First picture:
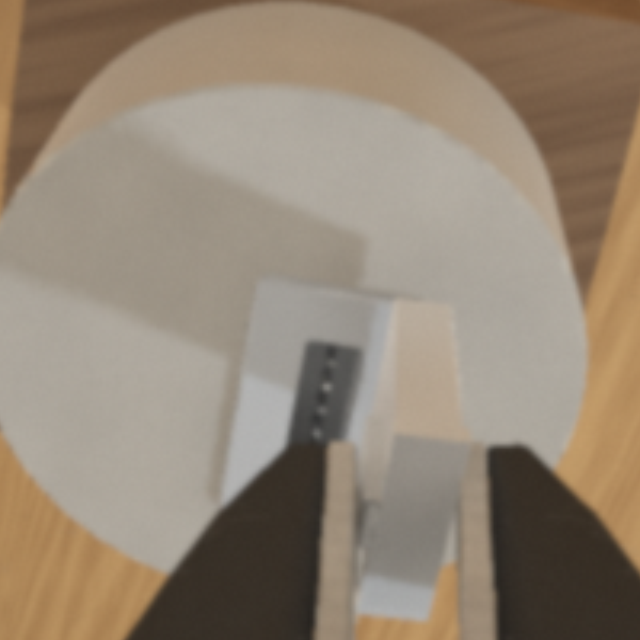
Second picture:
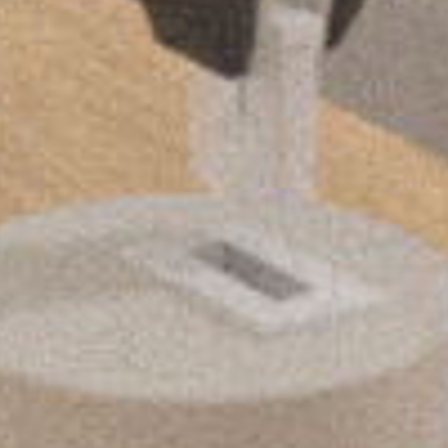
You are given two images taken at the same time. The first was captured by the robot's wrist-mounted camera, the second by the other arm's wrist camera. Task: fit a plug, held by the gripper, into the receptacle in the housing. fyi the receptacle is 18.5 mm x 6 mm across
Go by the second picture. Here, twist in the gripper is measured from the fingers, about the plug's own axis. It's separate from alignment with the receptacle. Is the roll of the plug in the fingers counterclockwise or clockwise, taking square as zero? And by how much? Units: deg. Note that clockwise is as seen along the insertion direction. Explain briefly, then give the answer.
Across its leading end, its midline runs from [231, 197] to [267, 188]
Square in the fingers, that would run from [234, 198] to [265, 187]
So it's rolled about 10° clockwise
Final answer: clockwise, 10°
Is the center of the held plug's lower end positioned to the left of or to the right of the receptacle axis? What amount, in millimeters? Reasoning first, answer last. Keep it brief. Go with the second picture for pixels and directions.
Leading end at [249, 192], receptacle at [250, 270]
Gap along the axis ≈ 5.3 mm
Pushed straight in, it lands at [249, 233]
Its miss has a component of 0.9 px left
Scale that way ≈ 8.35 px/mm
Offset = 0.9 / 8.35 = 0.1 mm
Final answer: left, 0.1 mm
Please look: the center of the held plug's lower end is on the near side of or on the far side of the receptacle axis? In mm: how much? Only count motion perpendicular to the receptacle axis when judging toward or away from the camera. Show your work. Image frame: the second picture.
The second picture: leading end at [249, 192], receptacle at [250, 270]
The first picture: leading end at [407, 379], receptacle at [321, 418]
Let g be the gap along the axis, d the offset away from the second picture's camera, and s the offset to the right in the second picture
s ≈ -0.1 mm
In the second picture it looks 9.4 mm out along the axis: 0.93 g + 0.38 d = 9.4
In the first picture it looks -4.6 mm out along the axis: 0.57 g - 0.62 d + 0.54 s = -4.6
Solving: g = 5.2 mm, d = 12.1 mm
Final answer: far side, 12.1 mm
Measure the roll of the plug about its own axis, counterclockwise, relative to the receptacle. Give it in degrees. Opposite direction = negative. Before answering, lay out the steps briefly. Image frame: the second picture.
Across its leading end, its midline runs from [231, 197] to [267, 188]
Matched to the receptacle, that would run from [231, 197] to [268, 188]
So it's rolled about 2° counterclockwise
Final answer: +2
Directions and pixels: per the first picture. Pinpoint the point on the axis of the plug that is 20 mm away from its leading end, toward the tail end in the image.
[410, 506]
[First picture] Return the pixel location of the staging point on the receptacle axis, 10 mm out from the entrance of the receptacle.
[315, 476]
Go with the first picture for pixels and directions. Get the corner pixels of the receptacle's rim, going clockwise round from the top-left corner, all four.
[306, 338], [366, 349], [334, 492], [277, 482]
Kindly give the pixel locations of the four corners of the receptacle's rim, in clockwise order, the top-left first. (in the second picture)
[184, 251], [225, 241], [318, 289], [276, 301]
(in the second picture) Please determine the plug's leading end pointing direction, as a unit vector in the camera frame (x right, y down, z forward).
[-0.01, 0.92, 0.38]
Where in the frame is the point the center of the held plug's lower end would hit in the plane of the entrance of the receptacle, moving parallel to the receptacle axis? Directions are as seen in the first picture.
[407, 351]
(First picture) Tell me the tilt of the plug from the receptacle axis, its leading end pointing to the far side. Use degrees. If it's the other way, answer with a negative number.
0
